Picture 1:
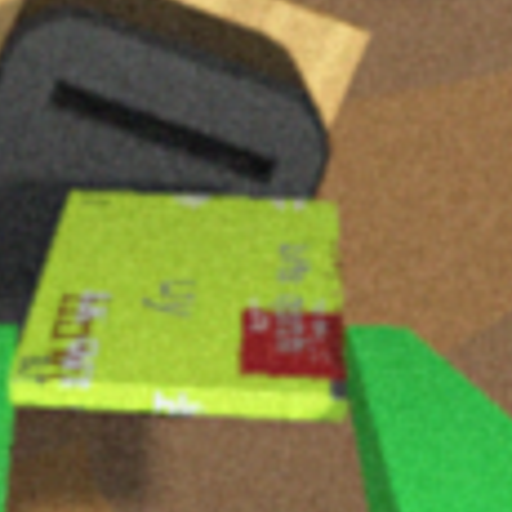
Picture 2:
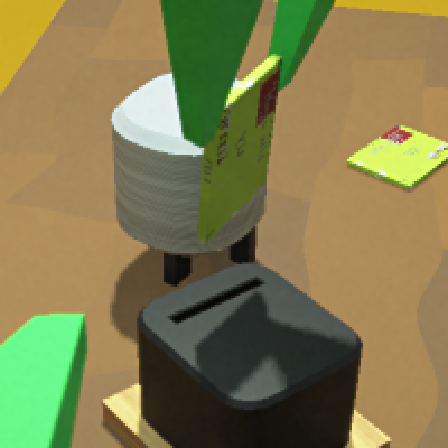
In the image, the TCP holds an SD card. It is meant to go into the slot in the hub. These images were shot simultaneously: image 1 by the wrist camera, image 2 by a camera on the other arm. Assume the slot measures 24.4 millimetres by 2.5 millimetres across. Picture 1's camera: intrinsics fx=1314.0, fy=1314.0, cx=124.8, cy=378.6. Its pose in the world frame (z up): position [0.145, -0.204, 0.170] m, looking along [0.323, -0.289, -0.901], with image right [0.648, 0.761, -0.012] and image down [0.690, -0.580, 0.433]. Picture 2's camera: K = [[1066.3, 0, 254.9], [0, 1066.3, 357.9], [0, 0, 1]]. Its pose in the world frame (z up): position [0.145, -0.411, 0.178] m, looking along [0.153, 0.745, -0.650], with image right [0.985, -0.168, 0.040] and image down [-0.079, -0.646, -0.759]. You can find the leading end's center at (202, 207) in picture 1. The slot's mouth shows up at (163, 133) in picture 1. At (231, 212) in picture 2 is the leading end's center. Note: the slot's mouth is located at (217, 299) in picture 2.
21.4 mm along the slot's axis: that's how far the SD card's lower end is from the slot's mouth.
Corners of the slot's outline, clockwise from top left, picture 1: (58, 82), (275, 161), (265, 183), (50, 105)
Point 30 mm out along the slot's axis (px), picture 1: (168, 227)
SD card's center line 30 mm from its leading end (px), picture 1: (178, 386)
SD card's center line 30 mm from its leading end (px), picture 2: (244, 92)
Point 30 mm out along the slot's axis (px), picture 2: (220, 182)
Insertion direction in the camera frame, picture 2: [-0.04, 0.76, 0.65]
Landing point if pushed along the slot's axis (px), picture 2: (229, 293)
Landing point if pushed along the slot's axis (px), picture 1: (194, 143)
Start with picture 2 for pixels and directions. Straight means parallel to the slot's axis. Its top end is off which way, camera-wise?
Toward the camera.
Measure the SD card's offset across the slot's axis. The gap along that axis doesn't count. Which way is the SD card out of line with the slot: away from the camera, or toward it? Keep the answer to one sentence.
It is out of line away from the camera.
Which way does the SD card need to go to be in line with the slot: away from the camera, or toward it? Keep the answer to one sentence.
It needs to go toward the camera.
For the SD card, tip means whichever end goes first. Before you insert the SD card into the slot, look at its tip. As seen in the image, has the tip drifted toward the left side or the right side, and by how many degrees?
The left side, 3 degrees
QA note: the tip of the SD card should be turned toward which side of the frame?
Right
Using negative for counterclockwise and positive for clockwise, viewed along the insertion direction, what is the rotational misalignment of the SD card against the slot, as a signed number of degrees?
-20°
